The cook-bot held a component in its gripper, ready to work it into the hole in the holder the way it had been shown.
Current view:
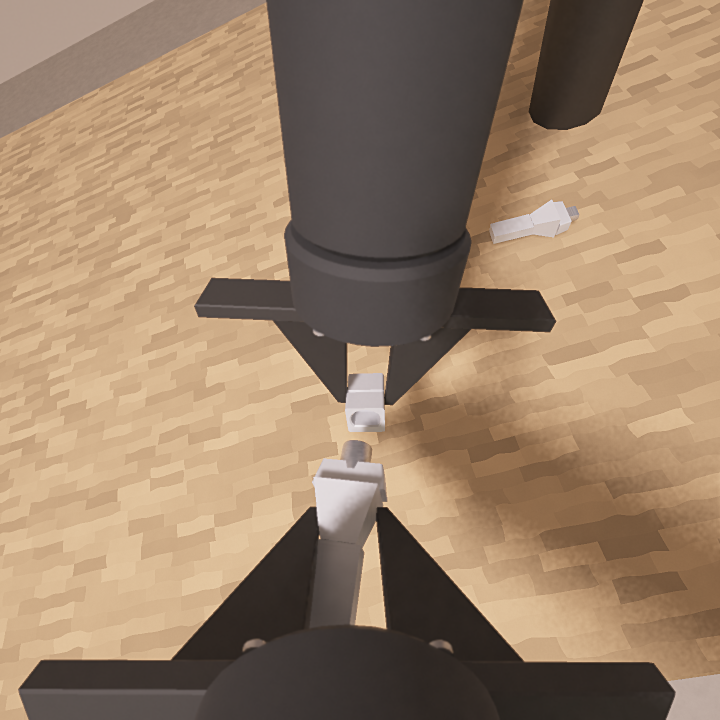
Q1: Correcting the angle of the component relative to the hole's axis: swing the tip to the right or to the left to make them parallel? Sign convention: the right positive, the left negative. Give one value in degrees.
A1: -6
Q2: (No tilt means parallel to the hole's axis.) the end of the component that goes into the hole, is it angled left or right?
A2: right
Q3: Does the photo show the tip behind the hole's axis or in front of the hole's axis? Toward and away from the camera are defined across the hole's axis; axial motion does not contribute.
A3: In front
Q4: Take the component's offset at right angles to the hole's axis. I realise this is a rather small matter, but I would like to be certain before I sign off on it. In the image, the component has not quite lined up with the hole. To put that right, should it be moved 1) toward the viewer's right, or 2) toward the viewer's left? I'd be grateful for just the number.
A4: 1
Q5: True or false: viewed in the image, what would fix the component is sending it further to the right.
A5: True
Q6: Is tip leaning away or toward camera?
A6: toward
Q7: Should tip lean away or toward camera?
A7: away
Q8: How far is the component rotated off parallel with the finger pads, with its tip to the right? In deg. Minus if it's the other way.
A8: 10
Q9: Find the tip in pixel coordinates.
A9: (357, 446)
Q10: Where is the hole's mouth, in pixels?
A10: (365, 420)
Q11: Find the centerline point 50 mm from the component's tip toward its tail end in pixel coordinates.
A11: (333, 589)
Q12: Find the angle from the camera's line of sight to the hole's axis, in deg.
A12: 52 degrees
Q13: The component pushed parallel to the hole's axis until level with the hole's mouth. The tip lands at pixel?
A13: (359, 407)
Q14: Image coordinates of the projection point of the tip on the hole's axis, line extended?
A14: (364, 459)
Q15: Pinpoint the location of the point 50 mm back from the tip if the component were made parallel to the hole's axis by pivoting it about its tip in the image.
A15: (350, 587)
